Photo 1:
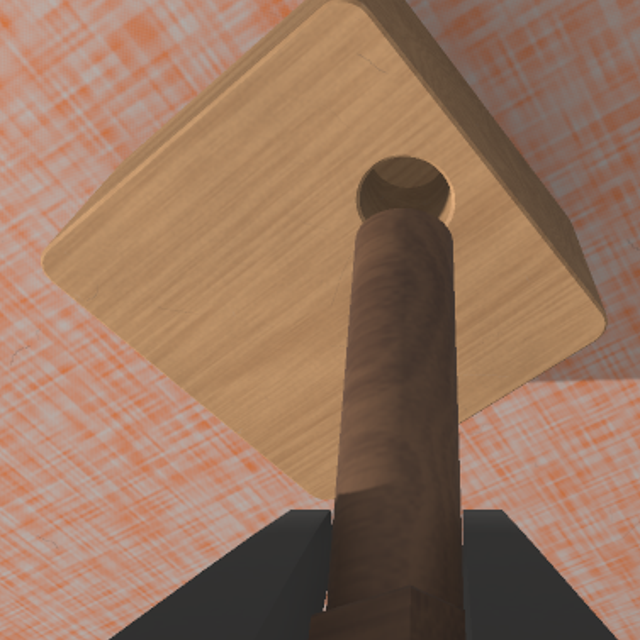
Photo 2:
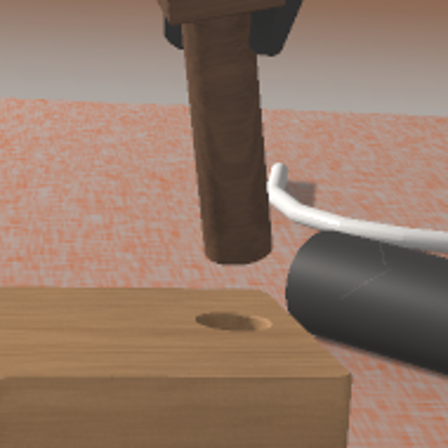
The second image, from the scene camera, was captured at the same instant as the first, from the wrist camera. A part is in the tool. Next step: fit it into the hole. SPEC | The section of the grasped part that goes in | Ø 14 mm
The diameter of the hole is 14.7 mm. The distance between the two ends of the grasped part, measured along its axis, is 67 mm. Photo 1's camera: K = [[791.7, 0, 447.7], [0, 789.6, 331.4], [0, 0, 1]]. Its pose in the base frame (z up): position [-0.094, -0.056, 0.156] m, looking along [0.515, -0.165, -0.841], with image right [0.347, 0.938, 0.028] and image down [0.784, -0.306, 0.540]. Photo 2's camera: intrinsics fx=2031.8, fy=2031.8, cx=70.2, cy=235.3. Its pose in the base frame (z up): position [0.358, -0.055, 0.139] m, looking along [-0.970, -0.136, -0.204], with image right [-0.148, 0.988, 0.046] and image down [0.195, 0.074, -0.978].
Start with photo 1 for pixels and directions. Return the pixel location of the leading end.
[404, 244]

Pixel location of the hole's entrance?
[405, 202]

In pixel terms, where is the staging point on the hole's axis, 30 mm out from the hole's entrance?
[401, 296]

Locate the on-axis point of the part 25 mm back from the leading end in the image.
[400, 389]

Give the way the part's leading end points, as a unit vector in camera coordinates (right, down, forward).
[-0.02, -0.78, 0.62]

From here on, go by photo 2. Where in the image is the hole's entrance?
[233, 321]

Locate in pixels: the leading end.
[238, 248]

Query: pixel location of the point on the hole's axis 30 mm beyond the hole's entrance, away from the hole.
[242, 177]

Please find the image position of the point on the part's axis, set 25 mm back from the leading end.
[228, 138]

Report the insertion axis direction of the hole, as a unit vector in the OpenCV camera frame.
[-0.05, 0.98, 0.20]

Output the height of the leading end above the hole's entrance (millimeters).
15.3

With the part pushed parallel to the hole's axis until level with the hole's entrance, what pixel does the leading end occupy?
[233, 321]

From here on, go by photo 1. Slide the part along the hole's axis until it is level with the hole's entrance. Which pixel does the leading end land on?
[406, 201]

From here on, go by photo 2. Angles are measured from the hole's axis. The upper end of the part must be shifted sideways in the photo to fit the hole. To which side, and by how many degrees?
Right, 7.8°

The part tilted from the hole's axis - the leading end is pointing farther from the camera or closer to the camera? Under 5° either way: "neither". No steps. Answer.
Farther

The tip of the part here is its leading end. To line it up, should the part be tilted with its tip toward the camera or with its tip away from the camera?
Tilt it 17.1° with its tip toward the camera.
